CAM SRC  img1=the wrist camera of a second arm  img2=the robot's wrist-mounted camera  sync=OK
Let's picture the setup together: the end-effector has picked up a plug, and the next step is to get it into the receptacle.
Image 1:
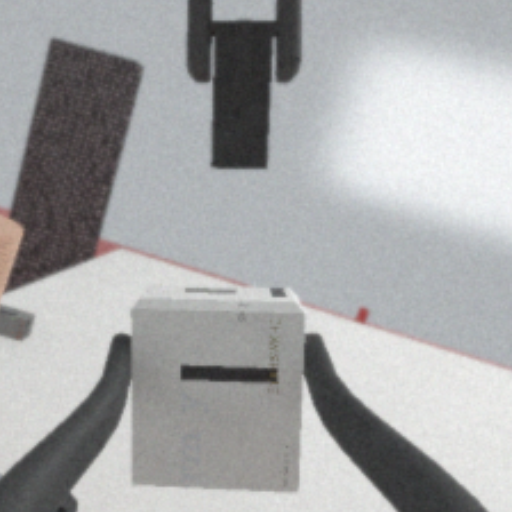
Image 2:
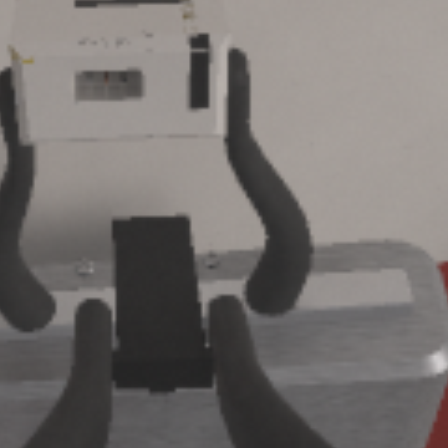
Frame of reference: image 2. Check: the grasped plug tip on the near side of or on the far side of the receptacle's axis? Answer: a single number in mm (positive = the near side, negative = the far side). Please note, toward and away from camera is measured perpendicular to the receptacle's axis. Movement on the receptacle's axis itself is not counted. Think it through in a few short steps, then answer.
Image 2: leading end at (150, 228), receptacle at (107, 85)
Image 1: leading end at (239, 168), receptacle at (209, 290)
Let g be the gap along the axis, d the offset away from image 2's camera, and s the offset to the right in image 2
s ≈ 6.2 mm
In image 2 it looks 22.5 mm out along the axis: 0.51 g + 0.86 d - 0.03 s = 22.5
In image 1 it looks 26.3 mm out along the axis: 0.98 g - 0.18 d - 0.01 s = 26.3
Solving: g = 28.6 mm, d = 9.4 mm
Final answer: -9.4
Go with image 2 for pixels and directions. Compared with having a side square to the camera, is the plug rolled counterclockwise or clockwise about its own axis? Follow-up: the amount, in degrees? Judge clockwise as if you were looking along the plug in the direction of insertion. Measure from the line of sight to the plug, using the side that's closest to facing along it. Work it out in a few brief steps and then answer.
Across its leading end, its midline runs from (112, 230) to (188, 227)
Square to the camera, that would run from (112, 231) to (188, 225)
So it's rolled about 3° clockwise
Final answer: 3° clockwise
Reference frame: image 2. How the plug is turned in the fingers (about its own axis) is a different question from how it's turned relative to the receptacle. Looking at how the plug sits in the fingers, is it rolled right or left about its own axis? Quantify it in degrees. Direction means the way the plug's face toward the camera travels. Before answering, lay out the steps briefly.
Across its leading end, its midline runs from (112, 230) to (188, 227)
Square in the fingers, that would run from (112, 230) to (188, 227)
So it's rolled about 0°
Final answer: 0°
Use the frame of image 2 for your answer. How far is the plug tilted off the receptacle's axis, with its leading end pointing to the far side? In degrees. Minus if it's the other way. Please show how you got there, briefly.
If it were straight, the plug would be seen about 39° from end-on
It's seen about 42° from end-on
Its back end leans 42 - 39 = 3° to the far side, so its leading end points to the near side
Final answer: -3
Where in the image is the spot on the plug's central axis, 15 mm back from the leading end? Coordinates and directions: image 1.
(241, 96)
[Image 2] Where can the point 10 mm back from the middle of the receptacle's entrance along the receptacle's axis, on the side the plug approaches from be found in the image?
(107, 116)
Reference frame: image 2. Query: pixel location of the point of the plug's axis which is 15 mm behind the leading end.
(156, 296)
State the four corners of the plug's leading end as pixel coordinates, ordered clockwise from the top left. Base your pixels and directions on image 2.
(112, 216), (189, 213), (188, 240), (113, 243)
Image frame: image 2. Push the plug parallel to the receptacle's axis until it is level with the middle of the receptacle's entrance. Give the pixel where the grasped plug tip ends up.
(143, 128)
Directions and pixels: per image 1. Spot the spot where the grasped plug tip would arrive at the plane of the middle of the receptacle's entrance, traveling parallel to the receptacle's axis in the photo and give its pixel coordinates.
(236, 299)
